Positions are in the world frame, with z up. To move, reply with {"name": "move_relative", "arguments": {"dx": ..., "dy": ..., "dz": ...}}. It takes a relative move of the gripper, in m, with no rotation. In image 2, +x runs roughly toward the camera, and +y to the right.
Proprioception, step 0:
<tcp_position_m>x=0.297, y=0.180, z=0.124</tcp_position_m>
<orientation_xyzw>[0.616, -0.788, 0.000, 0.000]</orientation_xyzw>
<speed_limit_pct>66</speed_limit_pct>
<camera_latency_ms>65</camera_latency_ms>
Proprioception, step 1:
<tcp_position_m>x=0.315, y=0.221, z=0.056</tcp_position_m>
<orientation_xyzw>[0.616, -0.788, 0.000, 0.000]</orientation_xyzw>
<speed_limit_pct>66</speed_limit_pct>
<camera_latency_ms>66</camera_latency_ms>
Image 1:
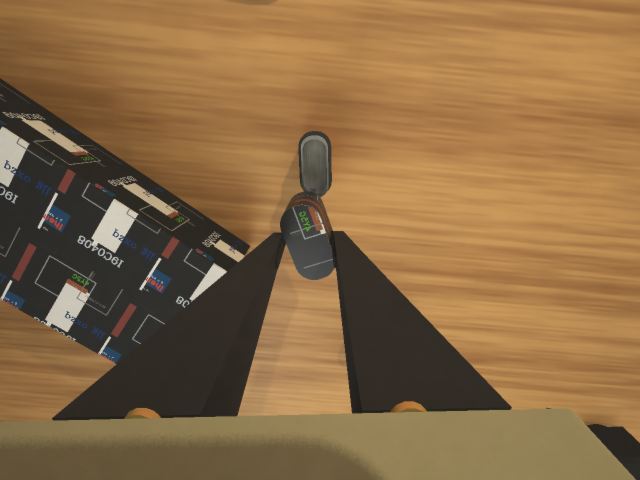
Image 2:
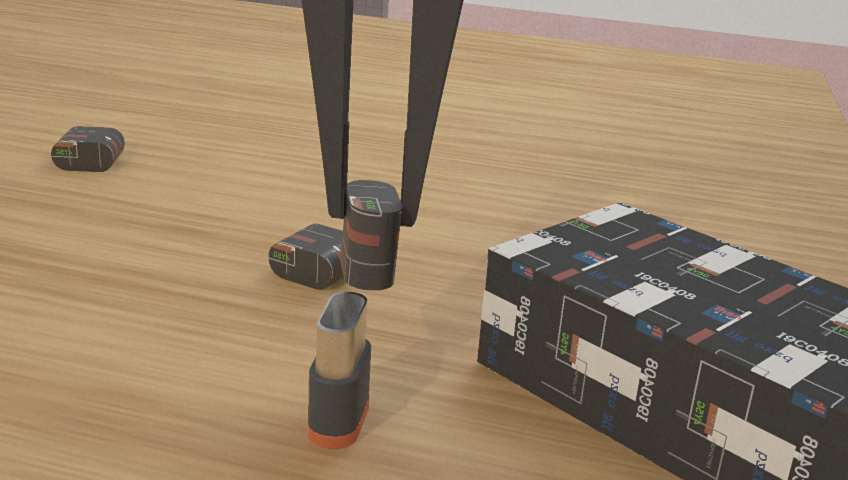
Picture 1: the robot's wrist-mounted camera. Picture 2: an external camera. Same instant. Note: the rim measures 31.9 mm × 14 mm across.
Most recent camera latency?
66 ms

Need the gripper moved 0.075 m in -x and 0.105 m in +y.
{"name": "move_relative", "arguments": {"dx": -0.075, "dy": 0.105, "dz": 0.000}}
